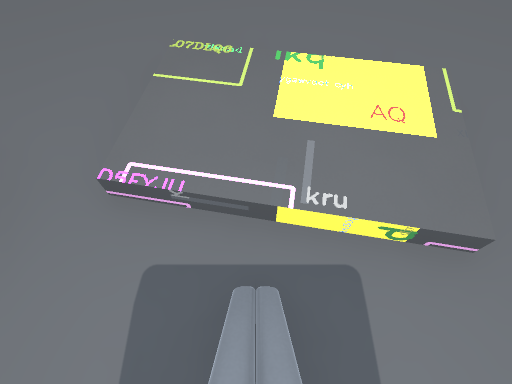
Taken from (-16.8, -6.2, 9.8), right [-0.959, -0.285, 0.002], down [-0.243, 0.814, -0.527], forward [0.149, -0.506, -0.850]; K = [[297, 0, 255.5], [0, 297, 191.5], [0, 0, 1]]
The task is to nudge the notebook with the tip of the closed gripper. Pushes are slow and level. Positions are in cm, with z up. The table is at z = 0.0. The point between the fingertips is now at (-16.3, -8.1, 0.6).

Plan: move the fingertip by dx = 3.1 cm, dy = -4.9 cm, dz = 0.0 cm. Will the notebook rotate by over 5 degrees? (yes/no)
yes
